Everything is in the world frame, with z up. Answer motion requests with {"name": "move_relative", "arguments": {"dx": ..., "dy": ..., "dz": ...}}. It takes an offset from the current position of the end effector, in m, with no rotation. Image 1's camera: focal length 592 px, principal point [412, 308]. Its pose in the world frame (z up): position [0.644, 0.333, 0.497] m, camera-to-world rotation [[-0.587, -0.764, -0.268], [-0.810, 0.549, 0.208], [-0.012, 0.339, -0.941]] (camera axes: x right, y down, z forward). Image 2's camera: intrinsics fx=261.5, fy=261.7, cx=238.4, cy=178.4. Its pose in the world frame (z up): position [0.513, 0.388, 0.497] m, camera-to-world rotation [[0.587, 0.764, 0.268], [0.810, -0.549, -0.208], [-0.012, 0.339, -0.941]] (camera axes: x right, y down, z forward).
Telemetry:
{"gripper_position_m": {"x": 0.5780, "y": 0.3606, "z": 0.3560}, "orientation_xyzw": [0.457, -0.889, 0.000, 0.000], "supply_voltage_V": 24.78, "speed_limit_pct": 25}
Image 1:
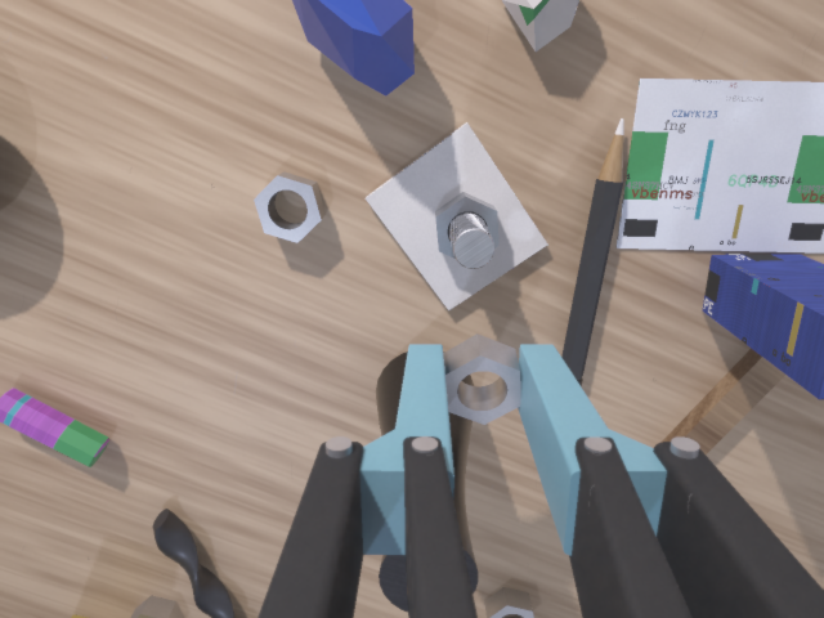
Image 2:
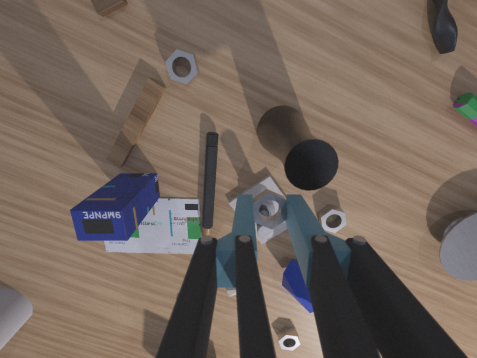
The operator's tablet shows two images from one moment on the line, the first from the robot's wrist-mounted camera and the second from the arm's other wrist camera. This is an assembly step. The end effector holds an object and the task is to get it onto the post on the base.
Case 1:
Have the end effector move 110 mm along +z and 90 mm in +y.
{"name": "move_relative", "arguments": {"dx": 0.0000, "dy": 0.0900, "dz": 0.1100}}
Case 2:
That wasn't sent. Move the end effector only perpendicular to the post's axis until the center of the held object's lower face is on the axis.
{"name": "move_relative", "arguments": {"dx": 0.0235, "dy": -0.0158, "dz": 0.0000}}
